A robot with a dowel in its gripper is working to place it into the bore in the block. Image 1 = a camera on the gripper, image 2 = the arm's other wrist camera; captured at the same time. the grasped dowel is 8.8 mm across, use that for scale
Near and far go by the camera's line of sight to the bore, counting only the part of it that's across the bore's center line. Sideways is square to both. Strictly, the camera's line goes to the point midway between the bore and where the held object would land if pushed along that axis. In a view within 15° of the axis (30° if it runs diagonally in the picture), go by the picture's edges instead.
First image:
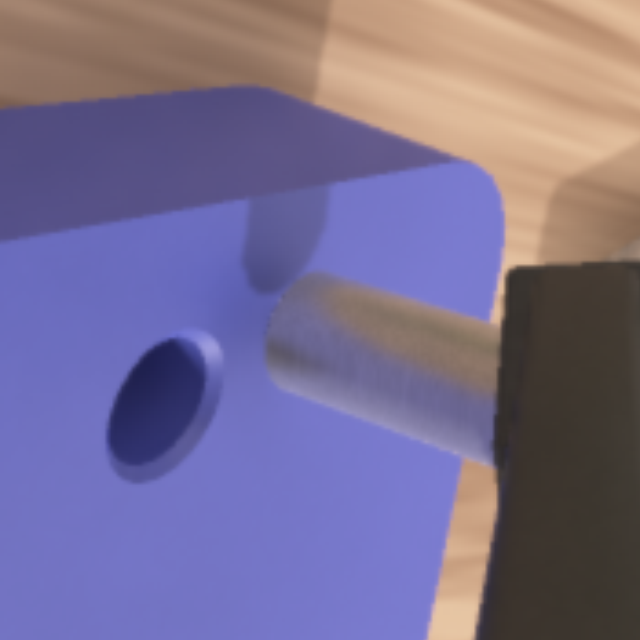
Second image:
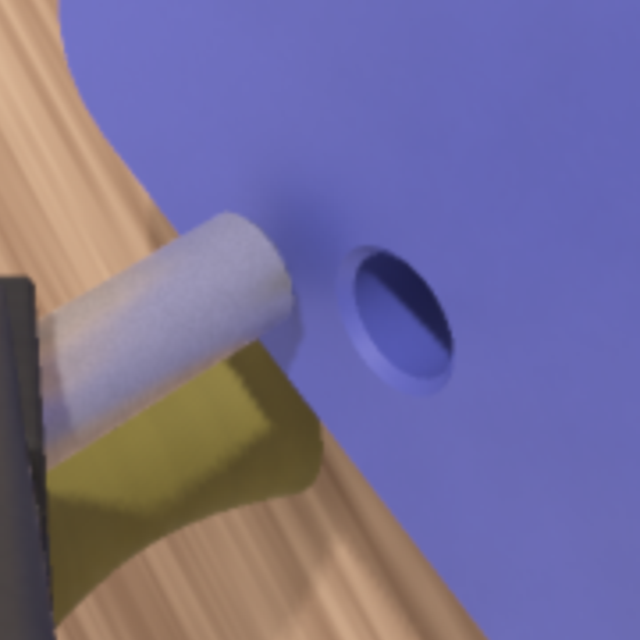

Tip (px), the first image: (301, 328)
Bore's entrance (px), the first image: (167, 405)
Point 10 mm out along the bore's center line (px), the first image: (273, 460)
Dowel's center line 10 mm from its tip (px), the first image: (405, 364)
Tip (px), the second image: (257, 263)
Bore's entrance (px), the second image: (393, 320)
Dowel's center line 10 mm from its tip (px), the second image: (152, 327)
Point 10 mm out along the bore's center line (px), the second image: (286, 377)
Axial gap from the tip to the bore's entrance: 2.7 mm
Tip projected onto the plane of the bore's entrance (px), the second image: (284, 250)
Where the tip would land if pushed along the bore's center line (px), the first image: (274, 316)
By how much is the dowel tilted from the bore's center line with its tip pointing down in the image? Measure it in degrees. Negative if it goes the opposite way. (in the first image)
3.9
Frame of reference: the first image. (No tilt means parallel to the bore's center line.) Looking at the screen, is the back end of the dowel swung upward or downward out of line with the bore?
upward
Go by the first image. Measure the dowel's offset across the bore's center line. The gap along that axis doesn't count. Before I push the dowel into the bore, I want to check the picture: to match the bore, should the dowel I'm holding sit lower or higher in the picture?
lower
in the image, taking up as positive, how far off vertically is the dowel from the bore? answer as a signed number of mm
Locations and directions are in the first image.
+8.6 mm
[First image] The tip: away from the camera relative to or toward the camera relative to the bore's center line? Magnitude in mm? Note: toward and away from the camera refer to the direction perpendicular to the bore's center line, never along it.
6.5 mm away
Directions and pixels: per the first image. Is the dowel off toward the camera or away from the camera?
away from the camera
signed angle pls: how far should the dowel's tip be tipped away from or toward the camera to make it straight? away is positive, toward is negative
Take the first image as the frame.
-5.0°
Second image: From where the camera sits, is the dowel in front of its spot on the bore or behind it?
behind
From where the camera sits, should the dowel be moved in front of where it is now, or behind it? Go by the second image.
in front
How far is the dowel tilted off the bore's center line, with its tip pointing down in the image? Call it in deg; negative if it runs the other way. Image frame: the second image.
-4.4
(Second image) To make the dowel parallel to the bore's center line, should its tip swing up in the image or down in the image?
Down
